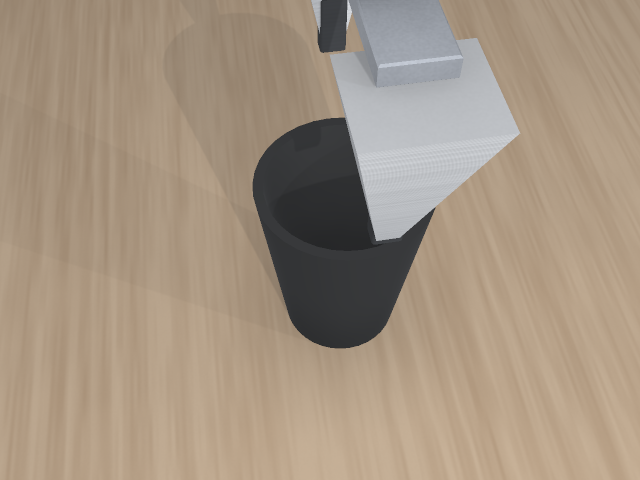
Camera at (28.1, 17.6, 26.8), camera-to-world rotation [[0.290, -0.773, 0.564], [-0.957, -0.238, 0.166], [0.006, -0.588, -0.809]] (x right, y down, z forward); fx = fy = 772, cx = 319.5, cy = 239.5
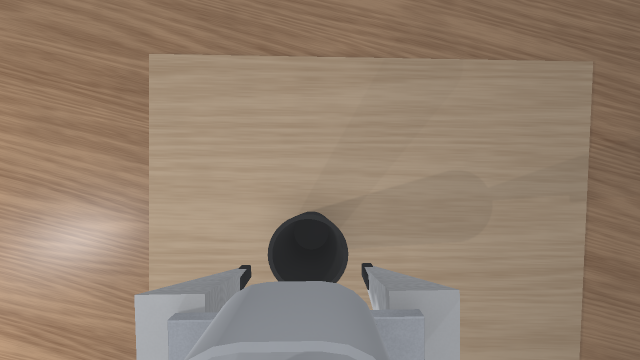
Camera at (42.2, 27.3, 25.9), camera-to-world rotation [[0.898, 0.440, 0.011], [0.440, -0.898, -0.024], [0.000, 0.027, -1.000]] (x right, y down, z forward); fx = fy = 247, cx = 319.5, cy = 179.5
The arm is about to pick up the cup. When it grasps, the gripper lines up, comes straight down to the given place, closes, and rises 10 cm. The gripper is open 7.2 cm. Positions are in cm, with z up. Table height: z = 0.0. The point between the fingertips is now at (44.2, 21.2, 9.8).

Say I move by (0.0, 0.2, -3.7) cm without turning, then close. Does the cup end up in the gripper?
Yes.
